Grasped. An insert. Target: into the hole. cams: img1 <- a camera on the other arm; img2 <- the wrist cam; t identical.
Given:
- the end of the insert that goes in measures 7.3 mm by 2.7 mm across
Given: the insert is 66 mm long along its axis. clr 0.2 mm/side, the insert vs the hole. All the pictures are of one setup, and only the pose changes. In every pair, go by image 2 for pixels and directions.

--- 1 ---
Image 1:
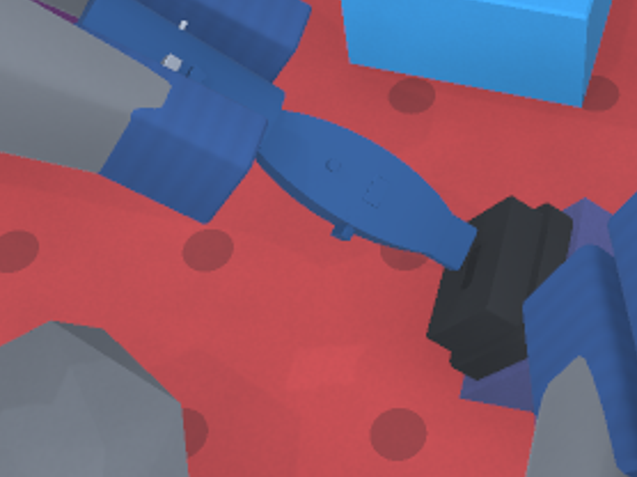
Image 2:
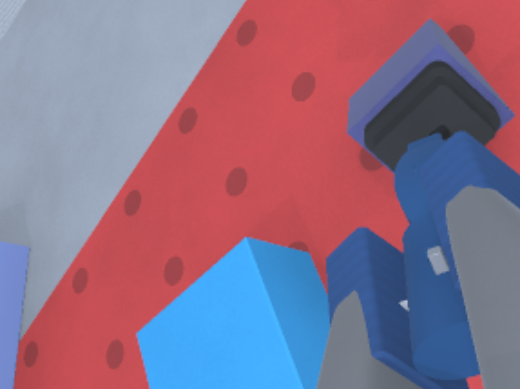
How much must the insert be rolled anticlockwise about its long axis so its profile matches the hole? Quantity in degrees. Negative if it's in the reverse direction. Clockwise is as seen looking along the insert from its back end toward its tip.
23.5
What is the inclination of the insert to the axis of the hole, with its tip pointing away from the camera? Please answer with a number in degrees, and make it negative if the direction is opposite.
0.0
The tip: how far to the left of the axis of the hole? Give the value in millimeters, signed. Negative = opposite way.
1.7
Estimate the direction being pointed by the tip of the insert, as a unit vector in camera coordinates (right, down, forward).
[0.09, -0.38, 0.92]

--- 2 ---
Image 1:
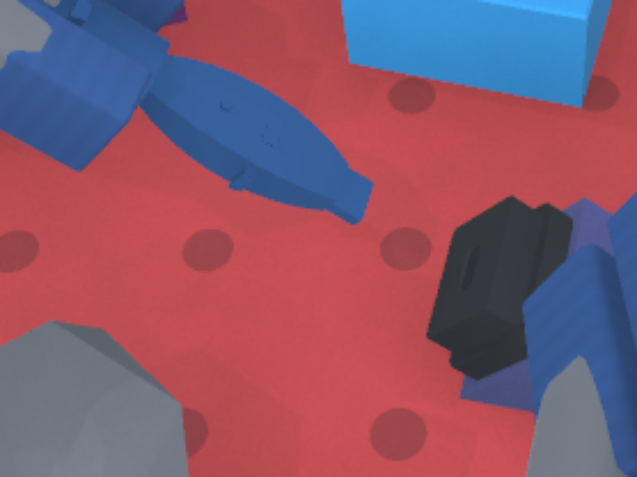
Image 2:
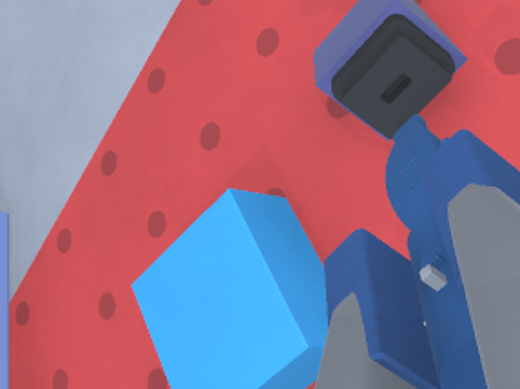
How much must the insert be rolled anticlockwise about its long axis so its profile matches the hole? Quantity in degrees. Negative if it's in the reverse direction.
0.0
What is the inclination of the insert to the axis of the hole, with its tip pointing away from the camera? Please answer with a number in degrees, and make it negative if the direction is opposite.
0.0
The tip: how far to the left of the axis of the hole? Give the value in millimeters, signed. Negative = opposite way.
0.0
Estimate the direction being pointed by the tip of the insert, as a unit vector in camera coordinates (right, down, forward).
[0.00, -0.45, 0.89]

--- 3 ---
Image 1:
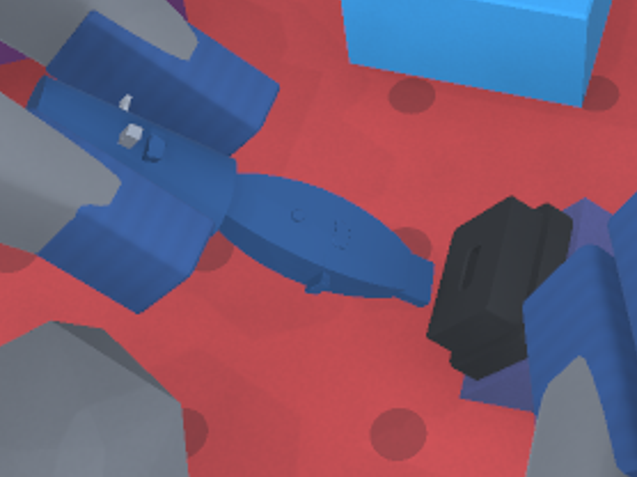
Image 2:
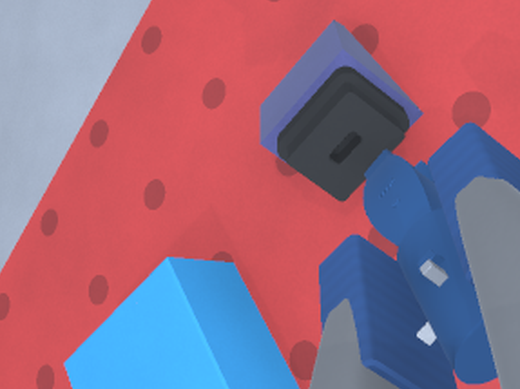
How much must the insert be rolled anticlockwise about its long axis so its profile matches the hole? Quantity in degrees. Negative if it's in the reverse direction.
0.0
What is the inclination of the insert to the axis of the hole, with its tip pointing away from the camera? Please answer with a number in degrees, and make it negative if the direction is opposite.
5.4
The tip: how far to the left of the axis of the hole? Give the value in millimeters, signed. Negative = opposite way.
-5.8
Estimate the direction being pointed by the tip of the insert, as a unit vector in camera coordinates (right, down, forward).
[-0.11, -0.30, 0.95]

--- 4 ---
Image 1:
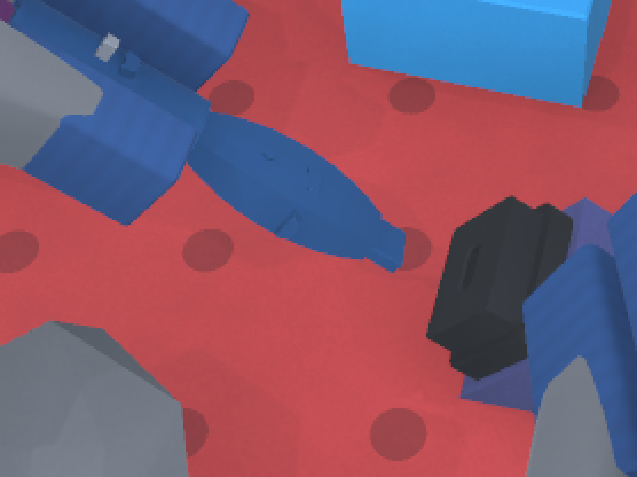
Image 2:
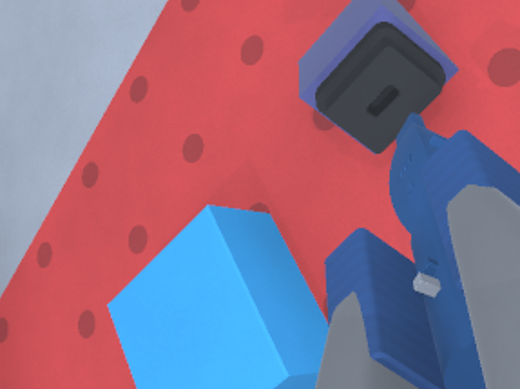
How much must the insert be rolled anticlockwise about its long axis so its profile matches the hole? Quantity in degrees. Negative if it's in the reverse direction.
-15.0
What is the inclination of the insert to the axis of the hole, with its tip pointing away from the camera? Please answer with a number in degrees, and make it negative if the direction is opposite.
-0.3
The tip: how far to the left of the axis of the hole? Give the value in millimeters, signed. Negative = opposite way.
-3.5
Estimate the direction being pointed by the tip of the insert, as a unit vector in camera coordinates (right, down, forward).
[0.00, -0.45, 0.89]

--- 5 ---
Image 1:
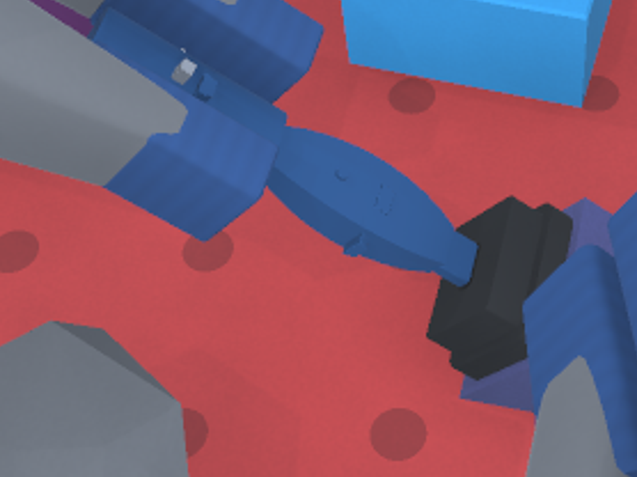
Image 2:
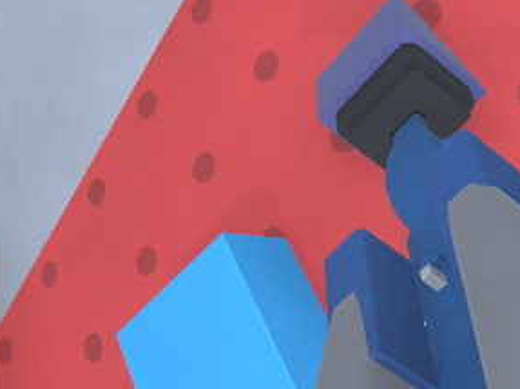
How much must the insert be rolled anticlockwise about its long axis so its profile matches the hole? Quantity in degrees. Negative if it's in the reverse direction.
0.0
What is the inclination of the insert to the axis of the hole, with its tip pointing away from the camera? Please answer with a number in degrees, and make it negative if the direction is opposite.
0.0
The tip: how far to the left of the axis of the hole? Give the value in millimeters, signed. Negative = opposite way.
0.1
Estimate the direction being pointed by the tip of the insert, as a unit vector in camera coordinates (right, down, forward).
[0.00, -0.45, 0.89]
